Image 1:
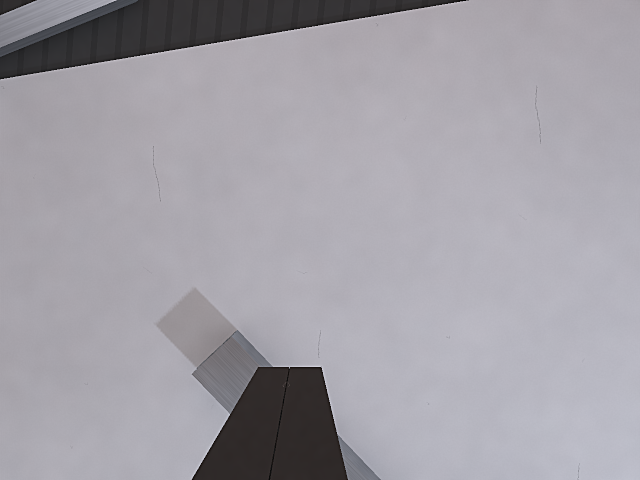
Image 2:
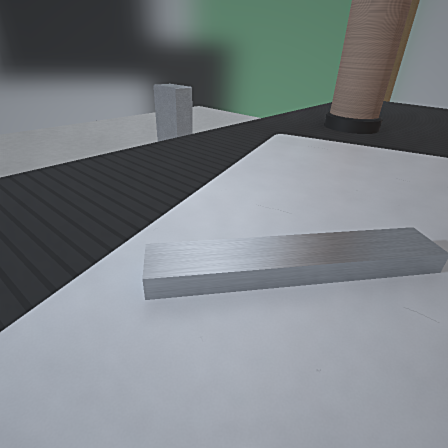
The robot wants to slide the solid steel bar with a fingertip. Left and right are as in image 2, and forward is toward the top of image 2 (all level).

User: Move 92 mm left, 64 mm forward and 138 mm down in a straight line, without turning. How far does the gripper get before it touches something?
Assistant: All the way
